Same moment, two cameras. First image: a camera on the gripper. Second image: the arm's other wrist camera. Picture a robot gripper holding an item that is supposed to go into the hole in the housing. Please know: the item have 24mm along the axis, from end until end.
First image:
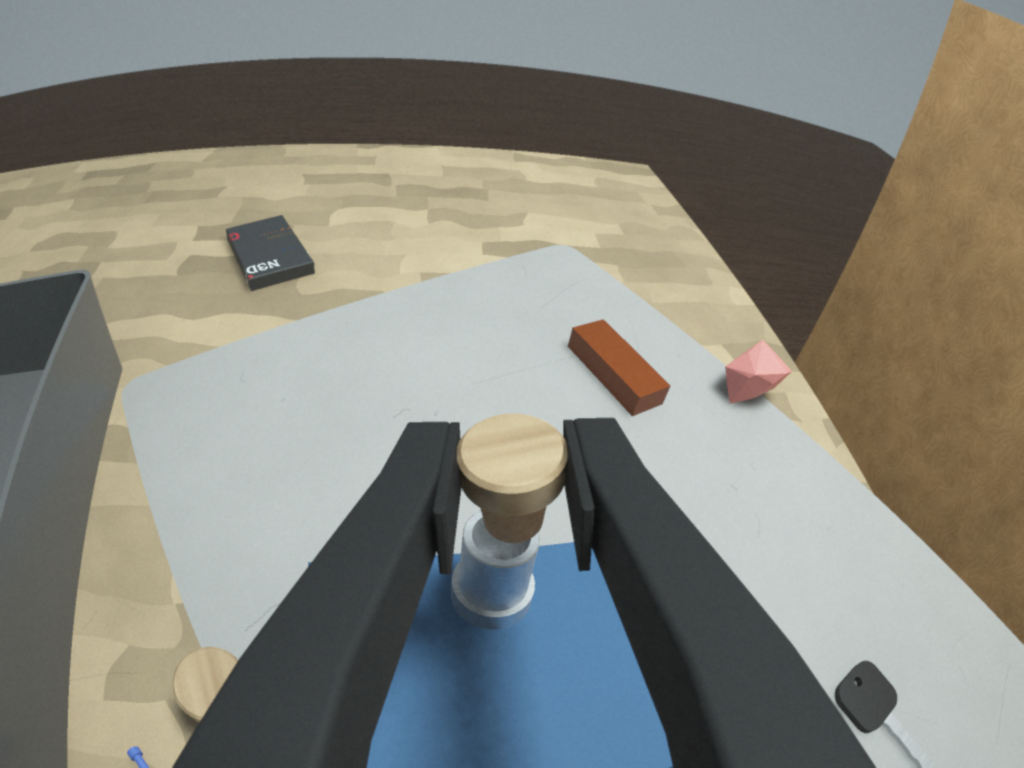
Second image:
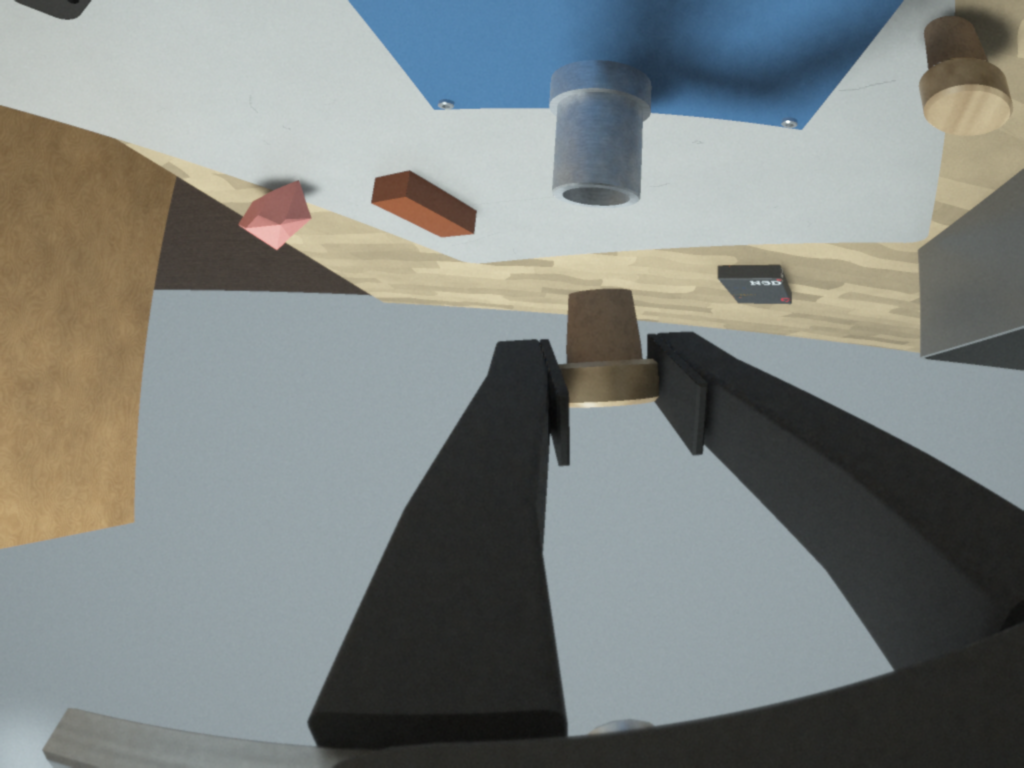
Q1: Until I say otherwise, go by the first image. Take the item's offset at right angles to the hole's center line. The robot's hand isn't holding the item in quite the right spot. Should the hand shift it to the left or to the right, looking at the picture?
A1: It should shift it to the left.
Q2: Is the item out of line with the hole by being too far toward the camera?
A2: Yes
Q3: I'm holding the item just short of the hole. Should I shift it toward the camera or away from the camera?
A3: I should shift it away from the camera.
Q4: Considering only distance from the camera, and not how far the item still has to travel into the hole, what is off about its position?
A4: It is too close to the camera
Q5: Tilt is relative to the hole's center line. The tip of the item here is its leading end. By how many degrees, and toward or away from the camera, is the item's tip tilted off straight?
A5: 3 degrees, away from the camera.
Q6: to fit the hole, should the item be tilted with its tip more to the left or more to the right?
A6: left
